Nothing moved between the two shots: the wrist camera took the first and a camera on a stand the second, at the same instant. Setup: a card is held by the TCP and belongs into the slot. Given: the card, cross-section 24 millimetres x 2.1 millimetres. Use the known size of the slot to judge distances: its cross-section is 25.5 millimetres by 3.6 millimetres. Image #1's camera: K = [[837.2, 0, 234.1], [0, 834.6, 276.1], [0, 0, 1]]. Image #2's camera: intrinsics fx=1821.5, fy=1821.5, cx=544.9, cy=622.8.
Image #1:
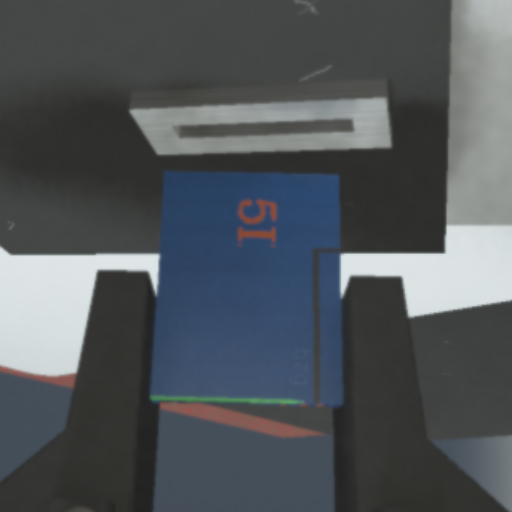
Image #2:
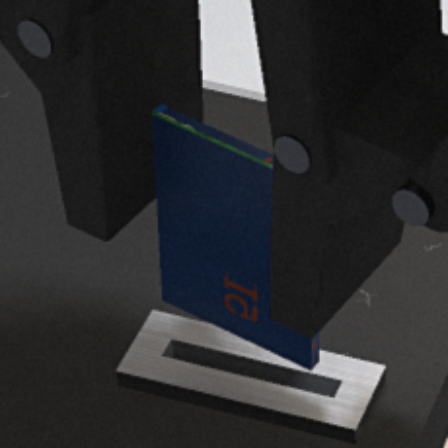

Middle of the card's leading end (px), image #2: (240, 332)
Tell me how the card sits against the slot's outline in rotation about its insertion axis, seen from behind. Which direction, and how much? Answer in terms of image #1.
Clockwise, 12 degrees
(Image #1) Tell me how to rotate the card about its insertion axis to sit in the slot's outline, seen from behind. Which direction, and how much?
Counterclockwise, 12 degrees
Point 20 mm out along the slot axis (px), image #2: (243, 258)
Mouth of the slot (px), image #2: (251, 368)
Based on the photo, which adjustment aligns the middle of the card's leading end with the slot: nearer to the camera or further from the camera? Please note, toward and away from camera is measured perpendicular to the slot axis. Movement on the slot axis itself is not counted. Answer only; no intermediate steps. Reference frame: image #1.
Nearer
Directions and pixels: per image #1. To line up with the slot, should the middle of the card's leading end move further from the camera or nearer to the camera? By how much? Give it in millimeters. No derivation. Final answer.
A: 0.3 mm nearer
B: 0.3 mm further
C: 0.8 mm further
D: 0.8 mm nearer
D
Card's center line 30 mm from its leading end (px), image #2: (238, 157)
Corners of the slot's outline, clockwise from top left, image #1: (171, 125), (352, 118), (354, 131), (178, 138)
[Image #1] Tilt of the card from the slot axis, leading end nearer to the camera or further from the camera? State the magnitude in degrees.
Further, 1°
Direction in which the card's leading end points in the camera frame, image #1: [0.03, -0.94, 0.35]
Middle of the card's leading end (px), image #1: (251, 175)
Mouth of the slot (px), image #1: (262, 128)
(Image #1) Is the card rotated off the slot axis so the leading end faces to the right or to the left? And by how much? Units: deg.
Left, 3°
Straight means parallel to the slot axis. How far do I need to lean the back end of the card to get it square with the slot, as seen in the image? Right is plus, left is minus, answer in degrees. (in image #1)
-3°
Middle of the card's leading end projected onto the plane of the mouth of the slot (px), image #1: (255, 131)
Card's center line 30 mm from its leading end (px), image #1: (246, 388)
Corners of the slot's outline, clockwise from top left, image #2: (171, 339), (342, 380), (334, 398), (161, 356)
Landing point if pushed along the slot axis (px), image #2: (243, 369)
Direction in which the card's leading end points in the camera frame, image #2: [-0.13, 0.60, 0.79]
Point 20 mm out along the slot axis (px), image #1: (251, 261)
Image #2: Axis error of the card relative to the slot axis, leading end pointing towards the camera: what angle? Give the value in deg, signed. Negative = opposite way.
-1
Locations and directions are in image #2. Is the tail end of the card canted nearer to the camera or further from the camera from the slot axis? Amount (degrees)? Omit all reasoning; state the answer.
Nearer, 1°
